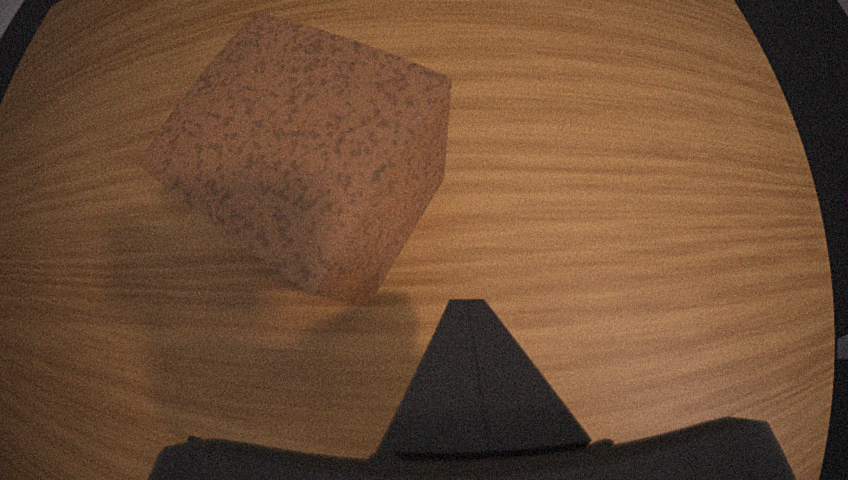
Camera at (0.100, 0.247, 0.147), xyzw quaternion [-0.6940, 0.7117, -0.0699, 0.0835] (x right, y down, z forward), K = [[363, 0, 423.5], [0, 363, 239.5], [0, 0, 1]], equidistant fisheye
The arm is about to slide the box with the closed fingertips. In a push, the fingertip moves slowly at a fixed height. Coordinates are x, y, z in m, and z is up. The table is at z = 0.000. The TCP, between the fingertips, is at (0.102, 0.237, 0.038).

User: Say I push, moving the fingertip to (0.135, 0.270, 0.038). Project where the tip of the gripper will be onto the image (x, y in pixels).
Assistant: (356, 211)

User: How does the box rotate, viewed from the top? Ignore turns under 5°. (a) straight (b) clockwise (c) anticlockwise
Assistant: a

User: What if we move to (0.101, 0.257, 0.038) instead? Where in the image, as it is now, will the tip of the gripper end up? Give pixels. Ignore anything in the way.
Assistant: (398, 318)
